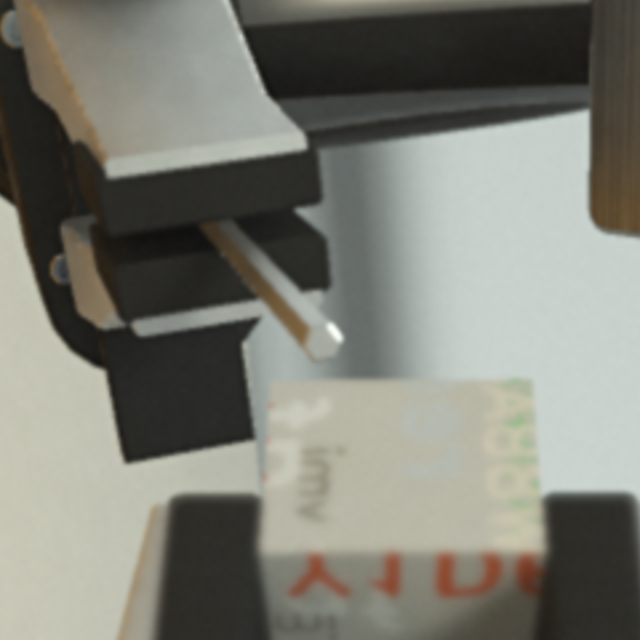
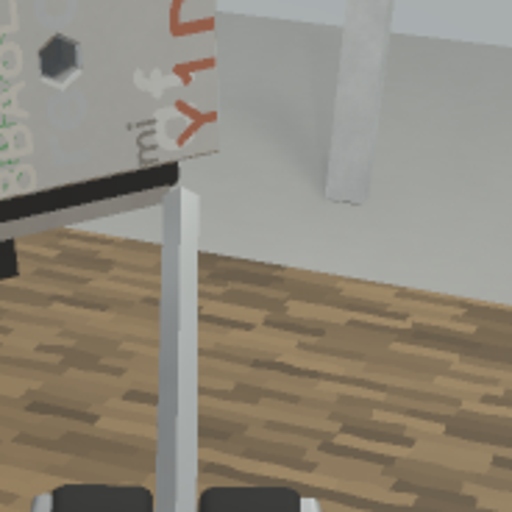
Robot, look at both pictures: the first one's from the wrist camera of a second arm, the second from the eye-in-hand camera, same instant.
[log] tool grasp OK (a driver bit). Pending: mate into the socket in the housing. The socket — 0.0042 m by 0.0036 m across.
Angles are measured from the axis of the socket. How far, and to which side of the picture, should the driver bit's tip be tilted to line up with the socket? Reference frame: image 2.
24° to the left
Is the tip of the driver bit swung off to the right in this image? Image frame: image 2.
Yes.
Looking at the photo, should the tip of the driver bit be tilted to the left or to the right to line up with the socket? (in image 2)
To the left.
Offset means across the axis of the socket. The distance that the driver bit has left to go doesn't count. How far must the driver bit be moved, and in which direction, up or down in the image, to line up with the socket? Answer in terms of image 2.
9 mm up
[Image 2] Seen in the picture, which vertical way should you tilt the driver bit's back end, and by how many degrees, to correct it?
Up, 19°
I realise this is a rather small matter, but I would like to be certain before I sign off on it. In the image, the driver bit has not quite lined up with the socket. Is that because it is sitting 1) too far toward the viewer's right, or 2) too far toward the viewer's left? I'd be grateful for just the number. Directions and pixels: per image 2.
1
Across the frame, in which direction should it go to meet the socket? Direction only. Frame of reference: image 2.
left
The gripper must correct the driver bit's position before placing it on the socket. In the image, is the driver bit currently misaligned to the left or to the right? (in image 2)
To the right
